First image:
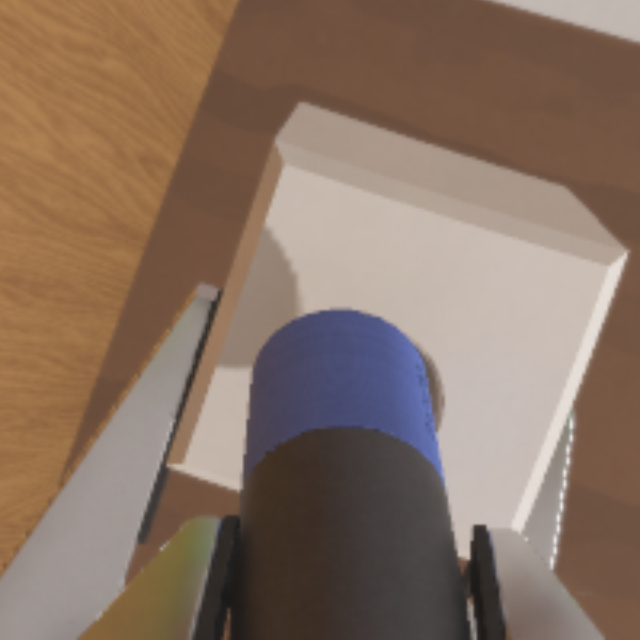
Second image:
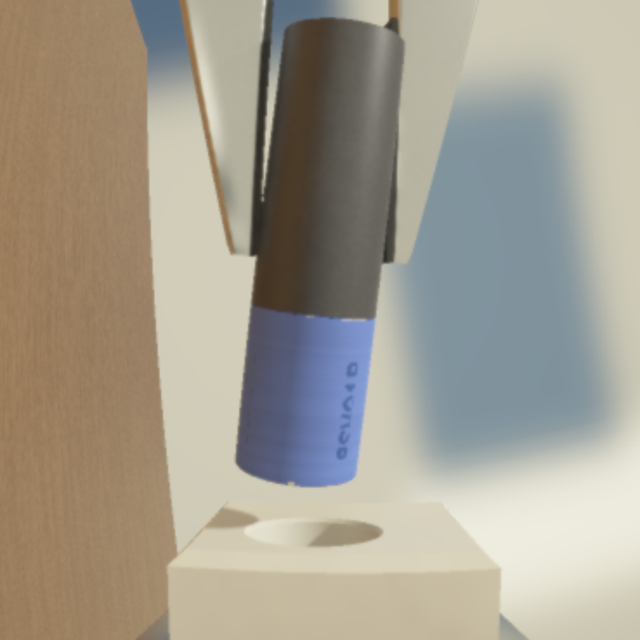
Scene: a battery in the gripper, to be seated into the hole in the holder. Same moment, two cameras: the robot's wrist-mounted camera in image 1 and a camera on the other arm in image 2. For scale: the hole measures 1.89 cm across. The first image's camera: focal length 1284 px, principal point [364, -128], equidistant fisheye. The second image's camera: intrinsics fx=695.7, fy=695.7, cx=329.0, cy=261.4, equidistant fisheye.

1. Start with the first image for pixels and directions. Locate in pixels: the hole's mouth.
[354, 402]
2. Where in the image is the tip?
[338, 384]
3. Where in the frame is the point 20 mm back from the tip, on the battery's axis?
[342, 488]
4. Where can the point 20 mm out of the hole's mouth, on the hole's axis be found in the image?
[350, 466]
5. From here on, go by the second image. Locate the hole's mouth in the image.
[313, 531]
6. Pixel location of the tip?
[295, 468]
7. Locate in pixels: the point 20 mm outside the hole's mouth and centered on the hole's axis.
[315, 394]
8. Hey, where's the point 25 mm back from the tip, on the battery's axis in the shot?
[314, 303]
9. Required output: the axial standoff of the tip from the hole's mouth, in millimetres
8.7
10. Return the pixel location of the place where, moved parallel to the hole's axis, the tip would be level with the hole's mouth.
[295, 524]
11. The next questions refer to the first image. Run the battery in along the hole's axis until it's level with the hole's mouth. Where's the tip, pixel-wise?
[340, 361]
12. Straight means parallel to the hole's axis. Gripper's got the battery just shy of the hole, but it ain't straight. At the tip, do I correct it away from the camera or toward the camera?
Away
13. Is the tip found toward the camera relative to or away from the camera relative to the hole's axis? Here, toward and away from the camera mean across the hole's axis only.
Toward
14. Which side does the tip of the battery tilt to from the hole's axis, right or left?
Left
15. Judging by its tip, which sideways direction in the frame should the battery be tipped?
Right
